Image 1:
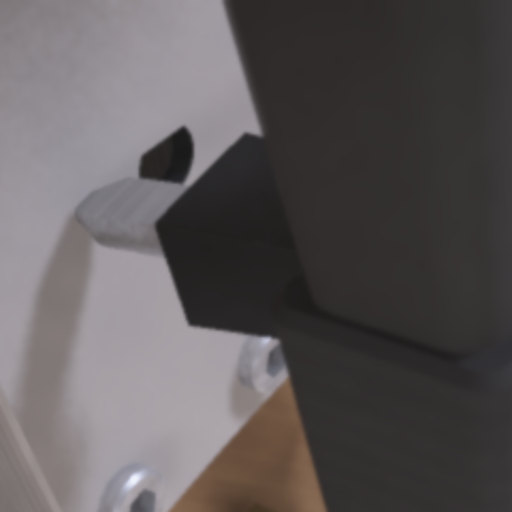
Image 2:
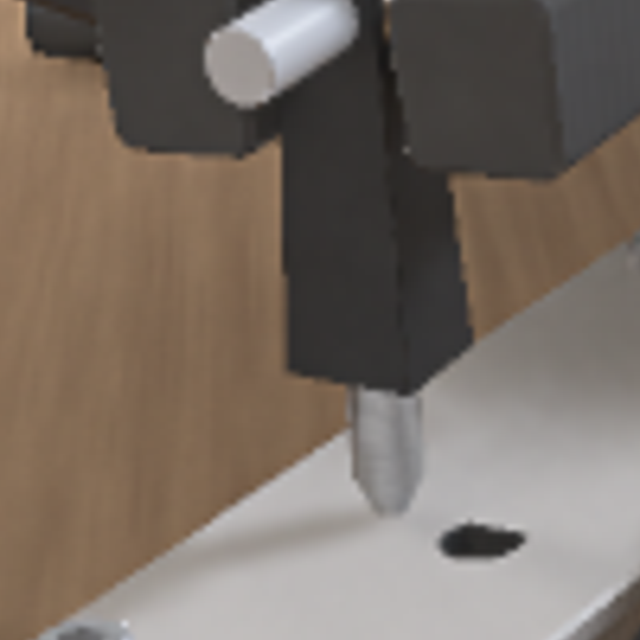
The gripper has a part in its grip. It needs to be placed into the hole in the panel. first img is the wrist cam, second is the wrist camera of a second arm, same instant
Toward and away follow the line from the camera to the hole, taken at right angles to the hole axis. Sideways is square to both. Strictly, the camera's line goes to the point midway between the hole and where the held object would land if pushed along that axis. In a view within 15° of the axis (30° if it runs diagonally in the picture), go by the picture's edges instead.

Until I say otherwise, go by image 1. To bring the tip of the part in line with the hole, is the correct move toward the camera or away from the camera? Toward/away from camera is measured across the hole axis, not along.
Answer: Away
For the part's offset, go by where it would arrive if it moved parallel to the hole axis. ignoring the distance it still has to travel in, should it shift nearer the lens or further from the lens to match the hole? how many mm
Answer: further from the lens, 6.5 mm
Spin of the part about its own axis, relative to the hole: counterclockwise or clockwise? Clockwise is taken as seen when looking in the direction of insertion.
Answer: Counterclockwise
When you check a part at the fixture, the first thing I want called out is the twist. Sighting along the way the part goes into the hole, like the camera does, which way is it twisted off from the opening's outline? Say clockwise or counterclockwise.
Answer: counterclockwise
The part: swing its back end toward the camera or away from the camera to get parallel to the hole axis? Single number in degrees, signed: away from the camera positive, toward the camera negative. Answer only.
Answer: -3
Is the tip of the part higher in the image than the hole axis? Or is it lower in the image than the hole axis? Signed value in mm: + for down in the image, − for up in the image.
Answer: 3.9
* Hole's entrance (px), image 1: (167, 161)
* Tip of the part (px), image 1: (85, 207)
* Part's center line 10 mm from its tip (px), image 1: (216, 228)
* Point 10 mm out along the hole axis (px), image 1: (288, 187)
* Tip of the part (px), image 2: (391, 508)
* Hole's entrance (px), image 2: (482, 540)
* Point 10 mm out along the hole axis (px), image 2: (462, 384)
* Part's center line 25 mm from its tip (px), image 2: (360, 116)
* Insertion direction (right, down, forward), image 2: [0.13, 0.88, 0.46]
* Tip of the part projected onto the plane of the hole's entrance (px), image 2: (392, 511)
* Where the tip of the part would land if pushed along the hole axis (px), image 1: (83, 206)
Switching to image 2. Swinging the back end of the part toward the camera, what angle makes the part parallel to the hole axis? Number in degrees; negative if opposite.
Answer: -2
